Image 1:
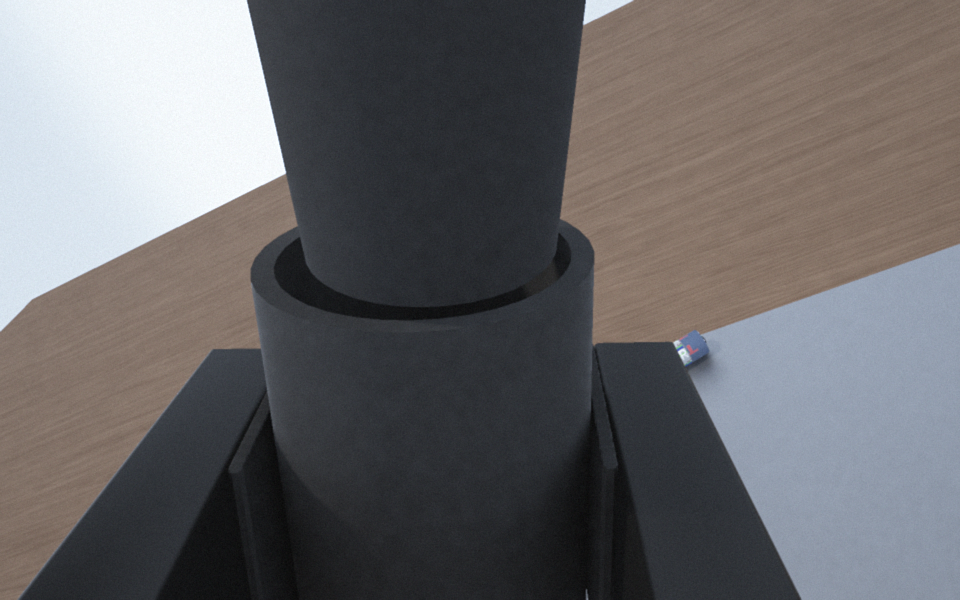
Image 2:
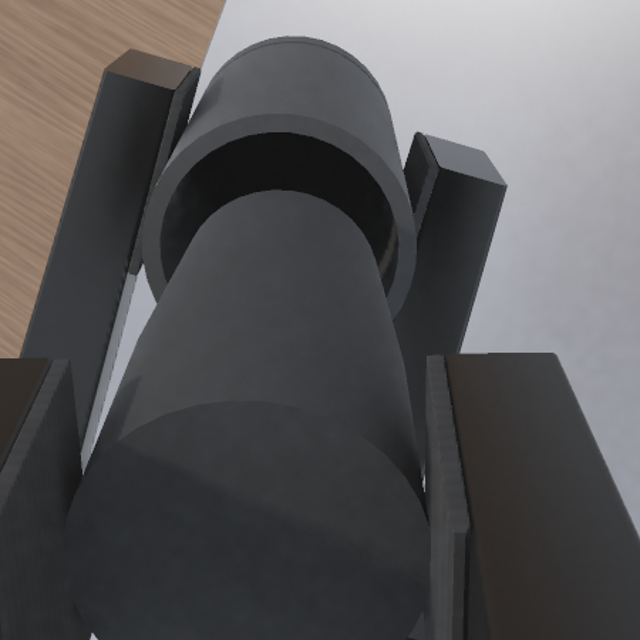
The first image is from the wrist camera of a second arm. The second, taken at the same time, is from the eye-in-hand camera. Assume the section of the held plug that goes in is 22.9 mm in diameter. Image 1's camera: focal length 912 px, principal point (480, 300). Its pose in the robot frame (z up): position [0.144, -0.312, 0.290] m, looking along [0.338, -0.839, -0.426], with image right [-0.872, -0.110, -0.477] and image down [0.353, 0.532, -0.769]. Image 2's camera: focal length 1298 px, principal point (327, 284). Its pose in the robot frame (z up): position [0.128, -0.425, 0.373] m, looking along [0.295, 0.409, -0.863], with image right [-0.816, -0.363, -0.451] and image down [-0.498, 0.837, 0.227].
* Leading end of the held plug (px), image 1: (431, 242)
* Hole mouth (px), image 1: (423, 254)
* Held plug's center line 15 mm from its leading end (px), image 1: (421, 45)
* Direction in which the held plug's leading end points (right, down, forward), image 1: [0.02, 0.86, 0.51]
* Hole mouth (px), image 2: (279, 249)
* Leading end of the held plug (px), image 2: (280, 282)
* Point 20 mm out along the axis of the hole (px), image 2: (270, 319)
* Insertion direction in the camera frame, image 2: [0.00, -0.32, 0.95]
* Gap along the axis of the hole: 2.0 mm
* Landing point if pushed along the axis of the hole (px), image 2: (281, 275)
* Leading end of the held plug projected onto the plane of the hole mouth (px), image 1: (432, 266)

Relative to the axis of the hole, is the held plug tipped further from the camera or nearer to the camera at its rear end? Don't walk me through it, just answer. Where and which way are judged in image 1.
Nearer

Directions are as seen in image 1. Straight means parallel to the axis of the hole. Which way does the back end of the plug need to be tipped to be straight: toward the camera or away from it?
The back end needs to be tipped away from the camera.

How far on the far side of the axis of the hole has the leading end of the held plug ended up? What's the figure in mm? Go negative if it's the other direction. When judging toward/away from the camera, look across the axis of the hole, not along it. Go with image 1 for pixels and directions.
-2.6

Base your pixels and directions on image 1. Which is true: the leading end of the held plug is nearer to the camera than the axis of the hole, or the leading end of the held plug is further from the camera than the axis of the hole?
Nearer

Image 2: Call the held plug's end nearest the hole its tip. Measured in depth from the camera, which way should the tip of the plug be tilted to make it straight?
Away from the camera
